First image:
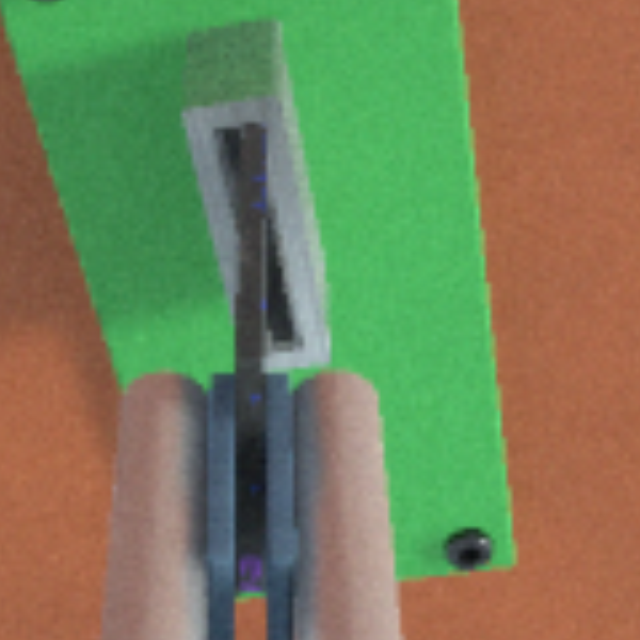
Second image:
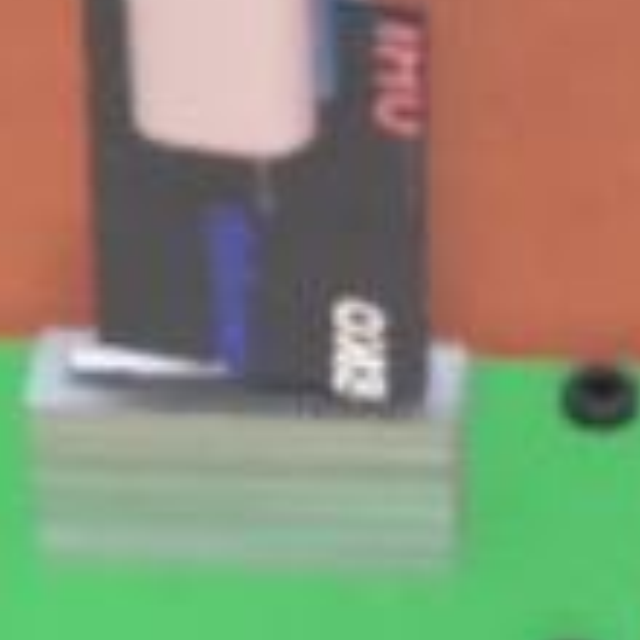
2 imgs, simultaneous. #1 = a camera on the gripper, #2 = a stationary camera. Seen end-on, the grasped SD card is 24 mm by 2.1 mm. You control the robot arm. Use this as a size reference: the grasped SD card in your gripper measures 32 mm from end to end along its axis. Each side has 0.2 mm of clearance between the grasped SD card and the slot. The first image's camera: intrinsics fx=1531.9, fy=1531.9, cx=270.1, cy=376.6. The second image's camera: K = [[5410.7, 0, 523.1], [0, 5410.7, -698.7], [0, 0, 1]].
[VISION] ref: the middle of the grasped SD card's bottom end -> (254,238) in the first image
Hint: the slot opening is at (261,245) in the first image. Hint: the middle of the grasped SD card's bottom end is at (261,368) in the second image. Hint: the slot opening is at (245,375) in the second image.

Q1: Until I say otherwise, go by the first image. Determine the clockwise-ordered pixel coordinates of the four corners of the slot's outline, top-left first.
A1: (221,134), (251,130), (296,344), (270,348)

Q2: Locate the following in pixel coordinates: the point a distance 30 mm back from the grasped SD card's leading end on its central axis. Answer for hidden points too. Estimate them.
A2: (249,467)

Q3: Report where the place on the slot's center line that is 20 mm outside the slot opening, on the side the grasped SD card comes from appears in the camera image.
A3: (262,390)

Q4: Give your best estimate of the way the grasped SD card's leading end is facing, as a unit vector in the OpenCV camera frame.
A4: [0.00, -0.65, 0.76]

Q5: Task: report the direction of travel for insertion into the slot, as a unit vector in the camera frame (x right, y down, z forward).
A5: [-0.01, -0.66, 0.75]

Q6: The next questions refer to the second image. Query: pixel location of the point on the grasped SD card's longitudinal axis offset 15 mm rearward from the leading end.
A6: (257,195)

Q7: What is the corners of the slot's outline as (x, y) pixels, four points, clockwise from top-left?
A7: (76,357), (420,371), (416,394), (71,380)

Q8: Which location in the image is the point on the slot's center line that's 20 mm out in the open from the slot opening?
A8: (234,144)

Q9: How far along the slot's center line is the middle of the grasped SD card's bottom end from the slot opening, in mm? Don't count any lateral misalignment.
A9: 0.3 mm

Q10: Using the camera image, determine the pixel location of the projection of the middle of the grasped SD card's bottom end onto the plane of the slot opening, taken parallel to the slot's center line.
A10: (262,372)

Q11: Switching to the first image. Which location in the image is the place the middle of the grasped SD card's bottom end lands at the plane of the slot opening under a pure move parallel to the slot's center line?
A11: (254,236)

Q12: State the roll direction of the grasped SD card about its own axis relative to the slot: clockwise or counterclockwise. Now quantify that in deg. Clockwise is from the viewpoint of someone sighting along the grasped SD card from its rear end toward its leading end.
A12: Clockwise, 10°

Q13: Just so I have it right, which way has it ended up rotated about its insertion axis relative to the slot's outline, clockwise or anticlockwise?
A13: Clockwise

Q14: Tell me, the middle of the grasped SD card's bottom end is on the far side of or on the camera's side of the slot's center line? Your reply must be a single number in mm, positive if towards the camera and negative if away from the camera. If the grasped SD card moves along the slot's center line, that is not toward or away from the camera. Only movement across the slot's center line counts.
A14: 1.0

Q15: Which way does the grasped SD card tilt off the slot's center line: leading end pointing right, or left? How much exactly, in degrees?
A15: Right, 1°

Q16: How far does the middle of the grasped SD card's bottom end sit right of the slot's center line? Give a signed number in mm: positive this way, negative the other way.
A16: -0.6

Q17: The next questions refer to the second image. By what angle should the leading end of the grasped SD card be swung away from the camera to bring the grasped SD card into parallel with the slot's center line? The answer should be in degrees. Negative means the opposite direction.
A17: 0
